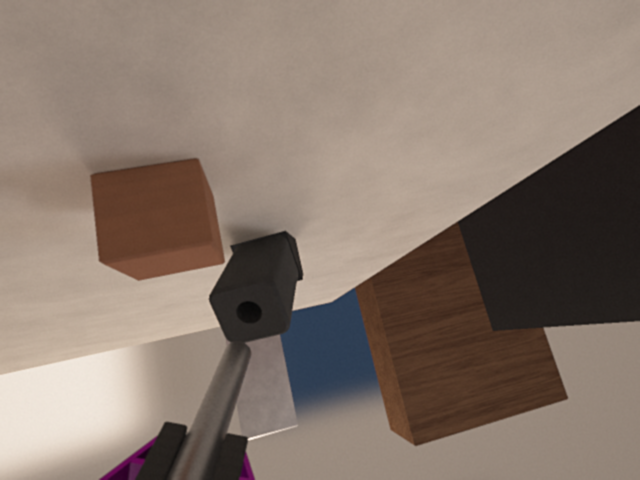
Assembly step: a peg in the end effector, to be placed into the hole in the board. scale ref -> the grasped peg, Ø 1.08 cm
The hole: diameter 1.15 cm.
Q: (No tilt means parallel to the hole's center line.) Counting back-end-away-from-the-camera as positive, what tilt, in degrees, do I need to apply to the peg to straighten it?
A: 7 degrees
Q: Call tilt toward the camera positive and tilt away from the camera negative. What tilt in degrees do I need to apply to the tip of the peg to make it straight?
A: +7°
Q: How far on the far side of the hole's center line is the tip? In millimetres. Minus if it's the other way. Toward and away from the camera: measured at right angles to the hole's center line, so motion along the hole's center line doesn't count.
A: 8.0
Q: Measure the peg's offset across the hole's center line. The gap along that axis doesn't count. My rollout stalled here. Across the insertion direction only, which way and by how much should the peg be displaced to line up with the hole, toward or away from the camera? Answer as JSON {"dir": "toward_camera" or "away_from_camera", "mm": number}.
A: {"dir": "toward_camera", "mm": 8.0}
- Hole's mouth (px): [249, 312]
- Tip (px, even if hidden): [238, 351]
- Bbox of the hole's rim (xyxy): [236, 301, 262, 323]
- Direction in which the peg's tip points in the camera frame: [0.00, -0.25, 0.97]
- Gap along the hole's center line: 16.8 mm
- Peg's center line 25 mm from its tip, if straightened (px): [222, 397]
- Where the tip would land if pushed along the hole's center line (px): [246, 327]
